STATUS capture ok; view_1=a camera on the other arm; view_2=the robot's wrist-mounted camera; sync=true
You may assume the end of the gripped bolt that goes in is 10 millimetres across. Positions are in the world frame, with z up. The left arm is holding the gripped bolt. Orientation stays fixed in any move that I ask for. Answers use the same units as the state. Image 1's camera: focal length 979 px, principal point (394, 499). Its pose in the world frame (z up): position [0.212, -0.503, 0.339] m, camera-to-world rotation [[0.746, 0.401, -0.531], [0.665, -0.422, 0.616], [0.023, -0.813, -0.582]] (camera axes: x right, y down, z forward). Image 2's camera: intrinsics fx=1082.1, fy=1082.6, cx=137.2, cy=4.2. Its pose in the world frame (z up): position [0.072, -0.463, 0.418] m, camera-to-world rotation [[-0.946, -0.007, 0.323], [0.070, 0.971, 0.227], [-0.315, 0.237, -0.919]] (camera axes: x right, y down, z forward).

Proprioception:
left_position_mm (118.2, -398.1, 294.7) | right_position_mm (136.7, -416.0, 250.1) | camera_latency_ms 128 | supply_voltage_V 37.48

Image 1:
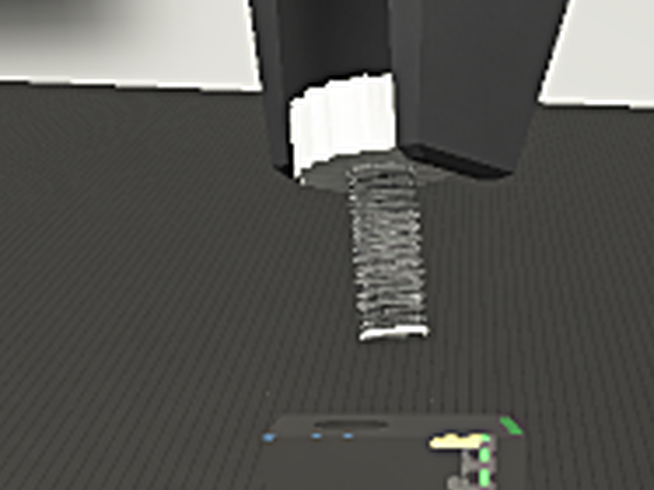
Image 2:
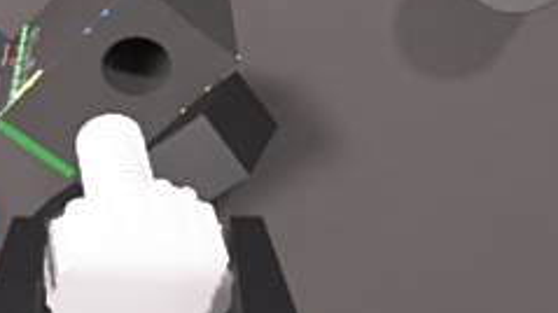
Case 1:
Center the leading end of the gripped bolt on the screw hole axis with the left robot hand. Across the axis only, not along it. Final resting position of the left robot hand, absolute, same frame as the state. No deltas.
(113.7, -402.5, 294.7)
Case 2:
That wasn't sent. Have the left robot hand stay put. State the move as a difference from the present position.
(0.0, 0.0, 0.0)
